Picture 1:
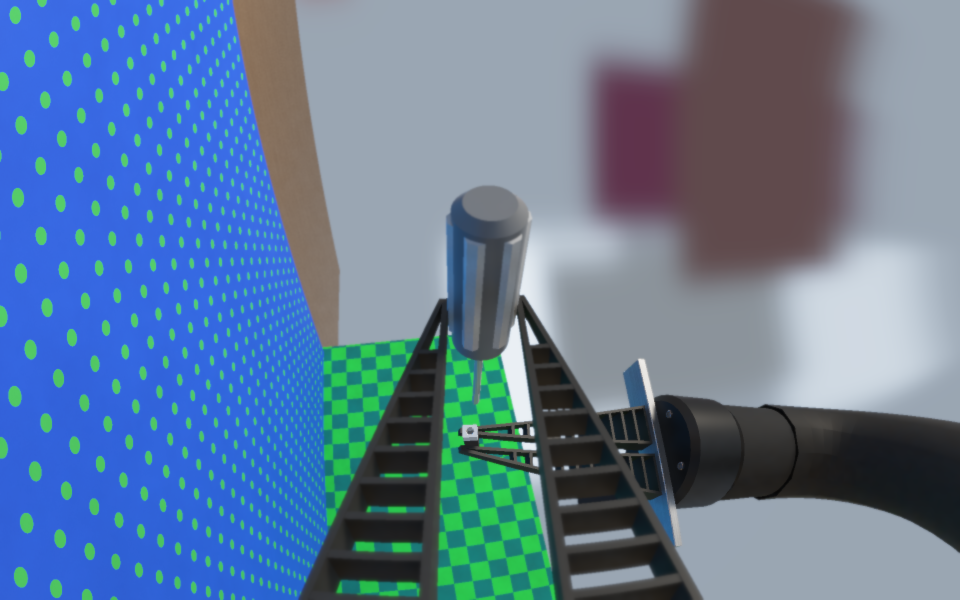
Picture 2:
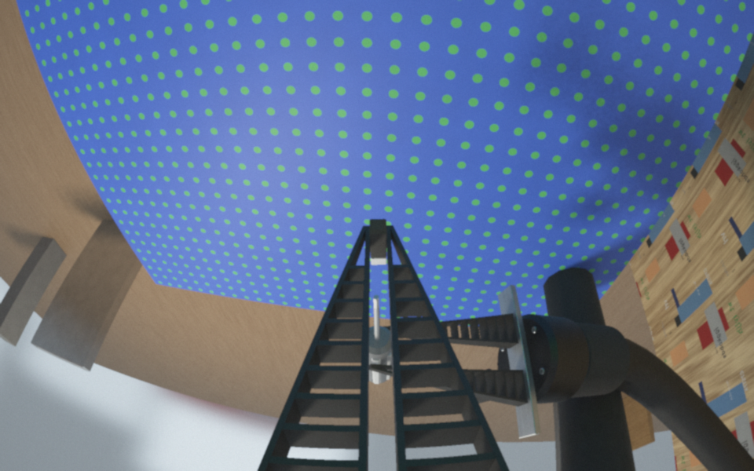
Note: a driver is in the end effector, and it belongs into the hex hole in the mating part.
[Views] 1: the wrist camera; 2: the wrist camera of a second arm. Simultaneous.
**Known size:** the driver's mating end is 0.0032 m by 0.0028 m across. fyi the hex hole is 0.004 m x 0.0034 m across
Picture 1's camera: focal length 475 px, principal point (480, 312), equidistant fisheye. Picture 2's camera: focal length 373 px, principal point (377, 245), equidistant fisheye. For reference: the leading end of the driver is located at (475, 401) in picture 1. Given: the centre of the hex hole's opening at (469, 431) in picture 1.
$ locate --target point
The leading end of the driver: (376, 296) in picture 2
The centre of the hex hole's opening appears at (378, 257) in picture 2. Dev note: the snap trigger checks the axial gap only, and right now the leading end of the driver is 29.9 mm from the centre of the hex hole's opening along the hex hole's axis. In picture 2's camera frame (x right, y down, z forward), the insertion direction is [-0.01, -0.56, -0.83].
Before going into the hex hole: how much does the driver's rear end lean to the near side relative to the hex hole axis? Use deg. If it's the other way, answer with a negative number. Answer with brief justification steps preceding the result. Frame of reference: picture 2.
Leading end at (376, 296)
50 mm back along its center line: (377, 338)
If it were straight, that would be at (377, 332)
The difference has a component of 6.5 px to the near side
At about 1.5 px/mm, that's 6.5 / 1.5 = 4.3 mm
Its rear end leans asin(4.3 / 50) = 5° that way, so its leading end points to the far side
=> 5
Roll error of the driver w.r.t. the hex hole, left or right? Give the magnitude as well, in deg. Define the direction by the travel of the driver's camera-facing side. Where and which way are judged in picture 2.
Hard to tell from this view: somewhere between 24° left and 12° right. I'd look again from closer, or from another side.
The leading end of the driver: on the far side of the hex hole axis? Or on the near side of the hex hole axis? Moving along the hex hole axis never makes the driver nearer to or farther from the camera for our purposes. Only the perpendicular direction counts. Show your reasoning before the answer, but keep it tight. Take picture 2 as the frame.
Picture 2: leading end at (376, 296), hex hole at (378, 257)
Picture 1: leading end at (475, 401), hex hole at (469, 431)
Let g be the gap along the axis, d the offset away from picture 2's camera, and s the offset to the right in picture 2
s ≈ -1.6 mm
In picture 2 it looks 19.8 mm out along the axis: 0.54 g - 0.84 d - 0.01 s = 19.8
In picture 1 it looks 4.7 mm across the axis (right is positive): -0.99 d - 0.14 s = 4.7
Solving: g = 29.6 mm, d = -4.5 mm
=> near side
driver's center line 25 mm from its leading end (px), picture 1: (477, 373)
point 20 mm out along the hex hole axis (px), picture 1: (467, 414)
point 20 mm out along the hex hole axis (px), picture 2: (378, 279)
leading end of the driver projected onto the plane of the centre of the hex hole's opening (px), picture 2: (375, 266)
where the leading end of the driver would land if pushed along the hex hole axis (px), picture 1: (478, 427)
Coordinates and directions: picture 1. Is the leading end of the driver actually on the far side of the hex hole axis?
yes
